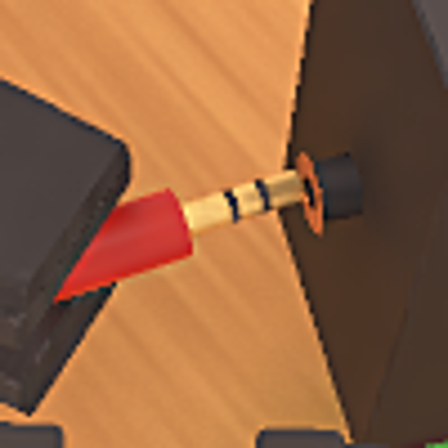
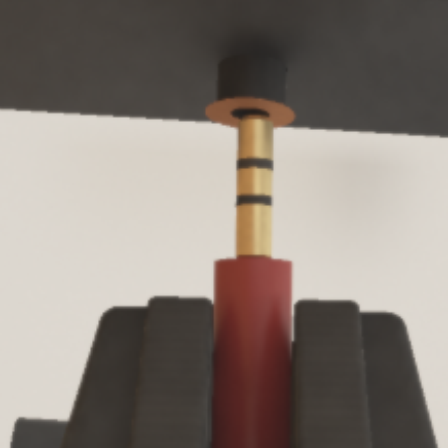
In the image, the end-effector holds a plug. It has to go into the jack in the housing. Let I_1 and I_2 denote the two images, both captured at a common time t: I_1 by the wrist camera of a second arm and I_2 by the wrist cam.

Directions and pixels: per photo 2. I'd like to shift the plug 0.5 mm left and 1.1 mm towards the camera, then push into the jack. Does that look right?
Not yet. That move goes the wrong way. Tilt the plug's tail end 2 degrees left and 8 degrees towards the camera, pivoting on its leading end. Shift the plug 0.5 mm left and 1.1 mm away from the camera. Then slide it straight in.
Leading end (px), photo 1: (300, 183)
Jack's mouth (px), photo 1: (310, 193)
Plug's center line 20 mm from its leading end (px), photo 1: (123, 240)
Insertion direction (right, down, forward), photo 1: [0.97, -0.22, 0.13]
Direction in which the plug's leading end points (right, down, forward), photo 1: [0.92, -0.32, 0.22]
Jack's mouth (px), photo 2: (250, 114)
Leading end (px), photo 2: (255, 117)
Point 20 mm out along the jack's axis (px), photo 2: (239, 314)
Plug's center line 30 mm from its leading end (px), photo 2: (251, 430)
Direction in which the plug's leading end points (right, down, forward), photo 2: [0.01, -1.00, 0.09]
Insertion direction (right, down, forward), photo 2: [0.05, -0.97, 0.23]
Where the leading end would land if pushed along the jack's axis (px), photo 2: (255, 110)
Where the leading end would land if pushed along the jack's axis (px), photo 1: (308, 182)
